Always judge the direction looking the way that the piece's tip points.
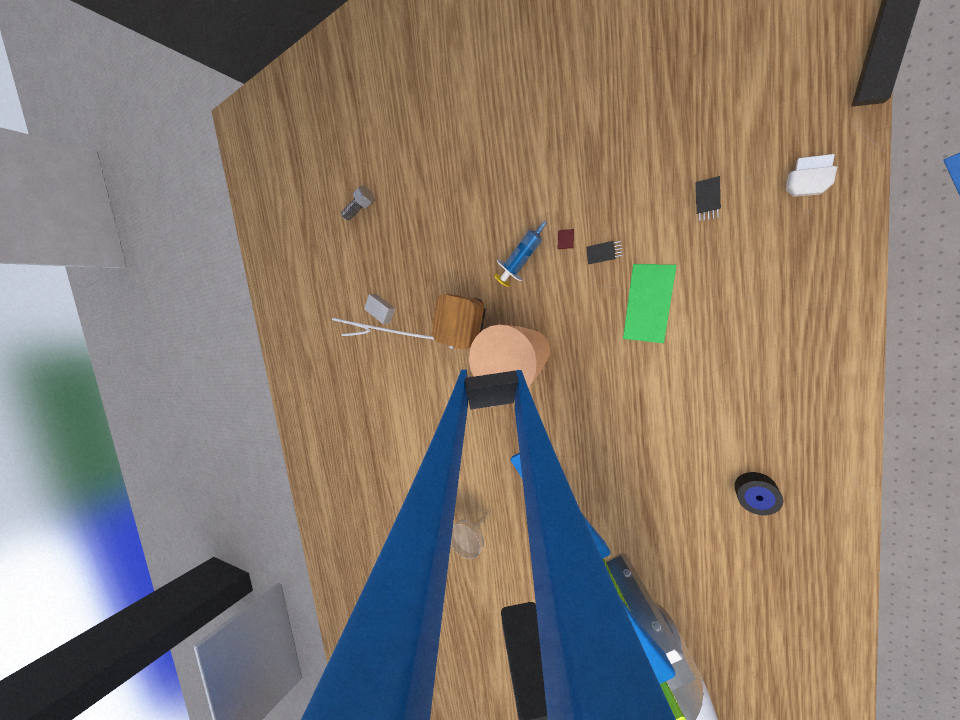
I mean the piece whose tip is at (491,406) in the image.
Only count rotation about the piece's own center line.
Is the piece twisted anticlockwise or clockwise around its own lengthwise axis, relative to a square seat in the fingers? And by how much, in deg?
Anticlockwise, 9°
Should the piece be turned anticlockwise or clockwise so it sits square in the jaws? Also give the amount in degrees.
Clockwise, 9°
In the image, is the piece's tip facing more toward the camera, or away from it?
Away
